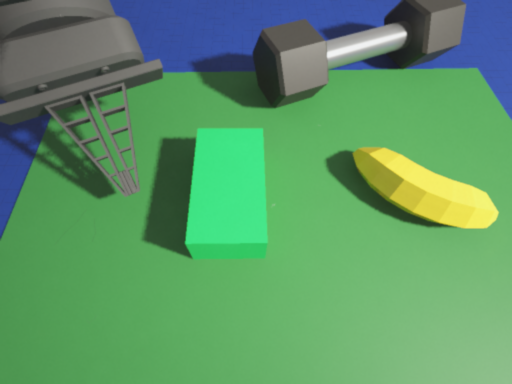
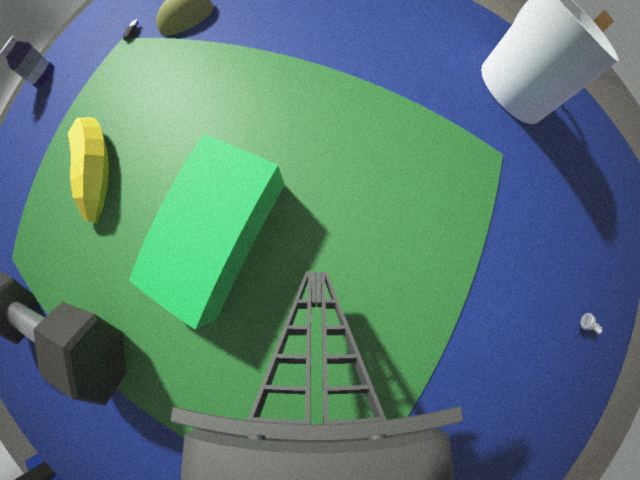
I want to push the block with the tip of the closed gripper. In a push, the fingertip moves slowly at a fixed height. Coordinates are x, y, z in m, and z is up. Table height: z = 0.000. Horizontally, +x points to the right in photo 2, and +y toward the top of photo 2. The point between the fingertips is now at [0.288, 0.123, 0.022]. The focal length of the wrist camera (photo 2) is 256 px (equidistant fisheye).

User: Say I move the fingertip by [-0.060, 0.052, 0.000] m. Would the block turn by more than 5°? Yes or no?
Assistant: Yes

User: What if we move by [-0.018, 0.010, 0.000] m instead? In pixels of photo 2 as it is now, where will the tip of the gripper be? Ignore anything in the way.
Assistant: [278, 253]
